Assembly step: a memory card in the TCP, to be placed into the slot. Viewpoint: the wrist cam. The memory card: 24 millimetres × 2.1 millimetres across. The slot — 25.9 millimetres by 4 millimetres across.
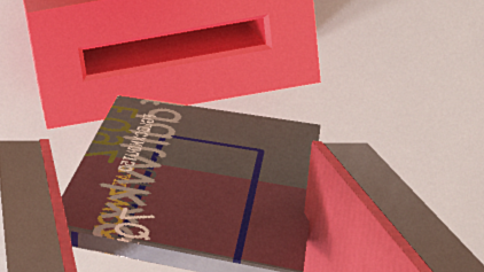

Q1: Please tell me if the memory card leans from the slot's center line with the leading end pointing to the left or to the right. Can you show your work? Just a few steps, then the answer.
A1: Leading end at [215, 116]
30 mm back along its center line: [172, 246]
If it were straight, that would be at [291, 236]
The difference has a component of 112.5 px to the left
At about 10.58 px/mm, that's 112.5 / 10.58 = 10.6 mm
Its back end leans asin(10.6 / 30) = 21° that way, so its leading end points to the right
So: right
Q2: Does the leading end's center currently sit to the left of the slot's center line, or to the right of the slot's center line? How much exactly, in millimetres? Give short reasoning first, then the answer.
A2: Leading end at [215, 116], slot at [175, 48]
Gap along the axis ≈ 23.1 mm
Pushed straight in, it lands at [176, 55]
Its miss has a component of 2.2 px to the right
Scale that way ≈ 7.03 px/mm
Offset = 2.2 / 7.03 = 0.3 mm
So: right, 0.3 mm
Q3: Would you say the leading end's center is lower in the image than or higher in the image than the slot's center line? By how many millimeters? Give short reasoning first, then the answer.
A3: Leading end at [215, 116], slot at [175, 48]
Gap along the axis ≈ 23.1 mm
Pushed straight in, it lands at [176, 55]
Its miss has a component of 7.7 px toward the bottom of the picture
Scale that way ≈ 6.69 px/mm
Offset = 7.7 / 6.69 = 1.2 mm
So: lower, 1.2 mm
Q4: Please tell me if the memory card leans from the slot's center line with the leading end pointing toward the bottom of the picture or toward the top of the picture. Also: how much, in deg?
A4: up, 4 degrees
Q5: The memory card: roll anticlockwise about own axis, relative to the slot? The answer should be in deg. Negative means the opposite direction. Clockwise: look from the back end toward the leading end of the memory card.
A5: -11
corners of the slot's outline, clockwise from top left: [82, 51], [264, 19], [267, 45], [87, 76]
